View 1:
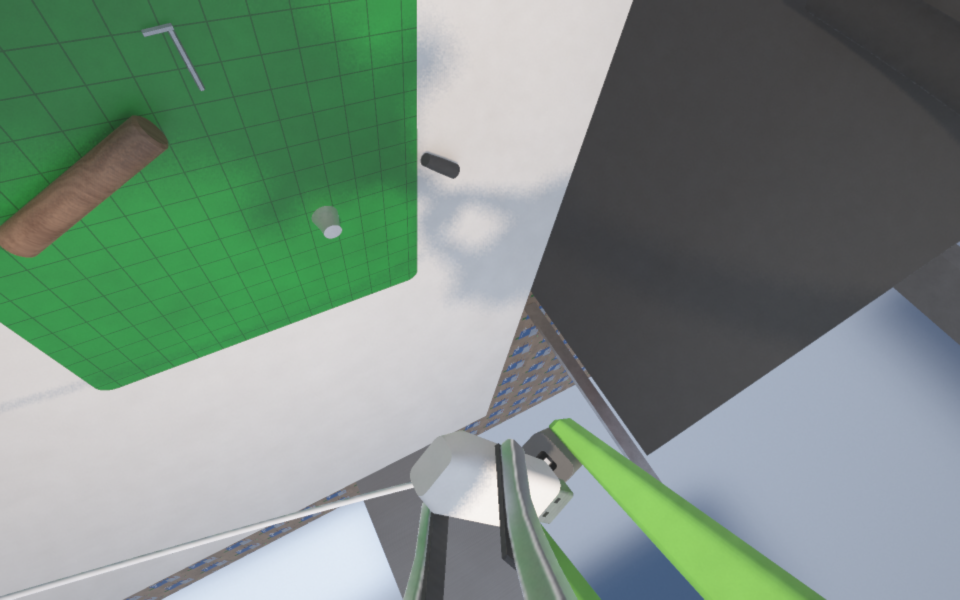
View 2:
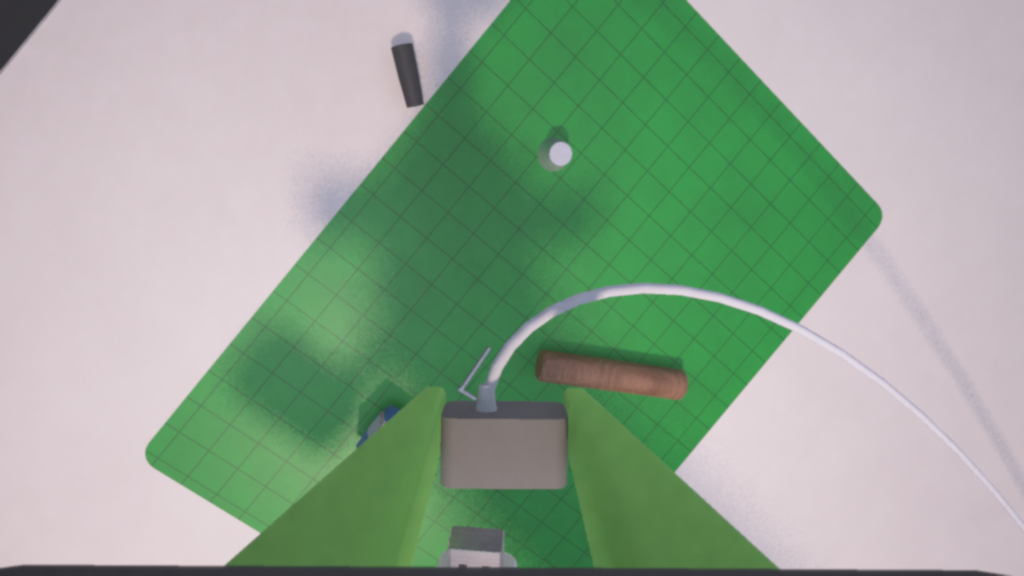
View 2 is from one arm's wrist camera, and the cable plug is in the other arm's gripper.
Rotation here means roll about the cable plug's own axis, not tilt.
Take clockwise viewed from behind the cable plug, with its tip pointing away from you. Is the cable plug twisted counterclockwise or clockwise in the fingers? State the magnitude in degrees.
counterclockwise, 13 deg
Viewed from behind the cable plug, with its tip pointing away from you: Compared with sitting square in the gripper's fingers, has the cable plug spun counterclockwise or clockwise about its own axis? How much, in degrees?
counterclockwise, 13 deg
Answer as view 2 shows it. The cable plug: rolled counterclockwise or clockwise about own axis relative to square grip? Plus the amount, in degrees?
clockwise, 13 deg
